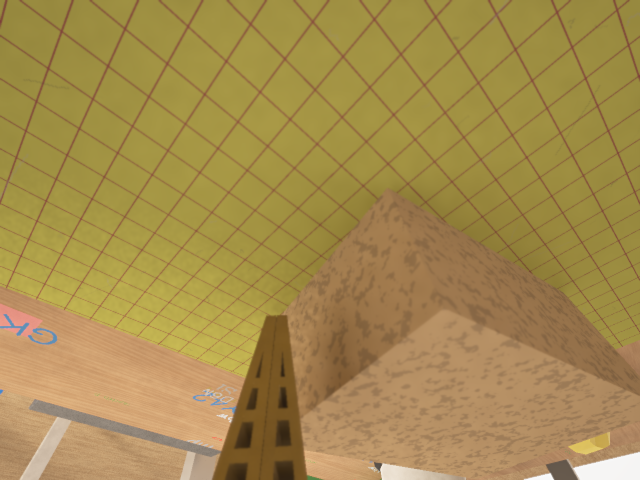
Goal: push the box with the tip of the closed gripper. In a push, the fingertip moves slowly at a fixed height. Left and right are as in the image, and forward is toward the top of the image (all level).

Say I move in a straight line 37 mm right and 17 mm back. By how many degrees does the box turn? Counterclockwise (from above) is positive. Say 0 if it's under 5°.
0

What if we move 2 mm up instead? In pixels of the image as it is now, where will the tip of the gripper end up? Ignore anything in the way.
[277, 330]

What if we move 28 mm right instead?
[347, 324]
